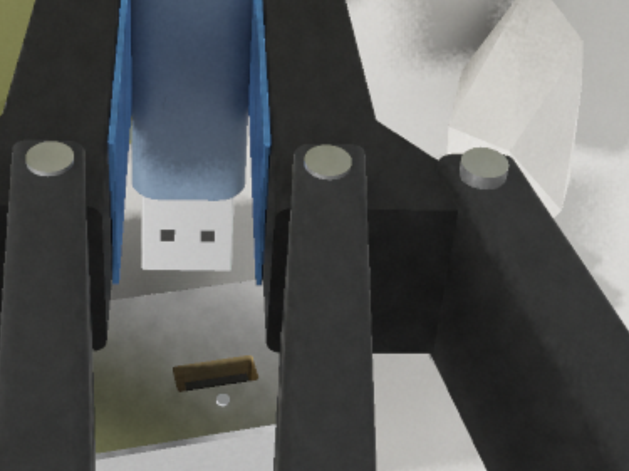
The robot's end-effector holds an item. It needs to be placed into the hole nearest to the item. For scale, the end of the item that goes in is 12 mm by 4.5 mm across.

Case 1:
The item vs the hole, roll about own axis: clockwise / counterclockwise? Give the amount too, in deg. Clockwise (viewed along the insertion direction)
11.7 degrees clockwise

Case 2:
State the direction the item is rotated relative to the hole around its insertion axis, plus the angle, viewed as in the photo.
clockwise, 11.7°

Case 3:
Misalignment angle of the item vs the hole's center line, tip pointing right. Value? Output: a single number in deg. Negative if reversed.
0.0

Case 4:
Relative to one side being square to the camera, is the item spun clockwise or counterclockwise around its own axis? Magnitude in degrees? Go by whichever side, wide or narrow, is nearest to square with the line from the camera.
0.1 degrees counterclockwise

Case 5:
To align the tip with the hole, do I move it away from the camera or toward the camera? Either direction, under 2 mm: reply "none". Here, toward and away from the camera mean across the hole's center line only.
away

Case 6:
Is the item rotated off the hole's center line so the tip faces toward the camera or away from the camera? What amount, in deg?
9.6 degrees toward

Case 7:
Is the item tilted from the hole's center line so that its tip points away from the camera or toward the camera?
toward

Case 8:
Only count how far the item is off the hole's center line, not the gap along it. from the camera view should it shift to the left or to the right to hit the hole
to the right

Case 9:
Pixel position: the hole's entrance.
(215, 373)

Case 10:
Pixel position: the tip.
(187, 261)

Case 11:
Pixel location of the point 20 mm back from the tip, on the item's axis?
(189, 133)

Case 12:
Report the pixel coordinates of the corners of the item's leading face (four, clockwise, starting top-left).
(143, 251), (231, 252), (231, 272), (142, 270)

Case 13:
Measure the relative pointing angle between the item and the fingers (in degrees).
99.6

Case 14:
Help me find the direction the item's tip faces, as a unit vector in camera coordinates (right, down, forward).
[-0.03, 0.89, 0.45]

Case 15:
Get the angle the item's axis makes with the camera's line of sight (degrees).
54.8
